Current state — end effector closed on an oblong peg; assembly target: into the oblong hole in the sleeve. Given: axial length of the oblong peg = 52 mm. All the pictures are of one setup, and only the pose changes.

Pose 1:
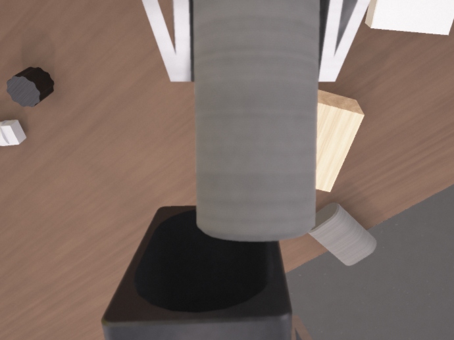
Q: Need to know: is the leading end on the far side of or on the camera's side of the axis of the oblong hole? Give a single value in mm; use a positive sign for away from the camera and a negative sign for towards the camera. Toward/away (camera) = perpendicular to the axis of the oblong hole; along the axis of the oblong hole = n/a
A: 1
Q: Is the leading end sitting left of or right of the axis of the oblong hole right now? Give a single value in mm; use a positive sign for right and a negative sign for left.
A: 9
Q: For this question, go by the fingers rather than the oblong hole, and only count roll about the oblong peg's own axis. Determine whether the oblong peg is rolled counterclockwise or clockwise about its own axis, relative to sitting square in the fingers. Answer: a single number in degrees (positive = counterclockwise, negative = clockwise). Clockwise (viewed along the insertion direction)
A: -11

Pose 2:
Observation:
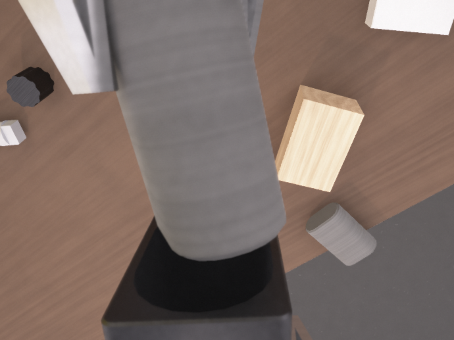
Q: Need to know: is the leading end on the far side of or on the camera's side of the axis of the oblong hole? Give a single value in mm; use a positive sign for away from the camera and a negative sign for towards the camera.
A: 1
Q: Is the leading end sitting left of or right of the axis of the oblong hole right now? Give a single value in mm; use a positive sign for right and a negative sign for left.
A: 2
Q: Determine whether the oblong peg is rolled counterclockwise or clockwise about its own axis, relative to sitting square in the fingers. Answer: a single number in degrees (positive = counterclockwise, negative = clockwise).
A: -31

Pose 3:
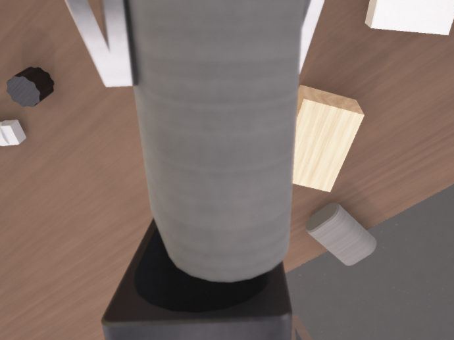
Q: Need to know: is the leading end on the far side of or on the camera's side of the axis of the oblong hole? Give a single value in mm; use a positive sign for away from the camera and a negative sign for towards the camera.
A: 0
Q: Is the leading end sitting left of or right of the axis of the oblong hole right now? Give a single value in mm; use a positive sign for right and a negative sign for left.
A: 1
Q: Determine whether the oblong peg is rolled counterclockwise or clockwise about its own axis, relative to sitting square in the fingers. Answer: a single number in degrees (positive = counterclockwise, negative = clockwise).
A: 0
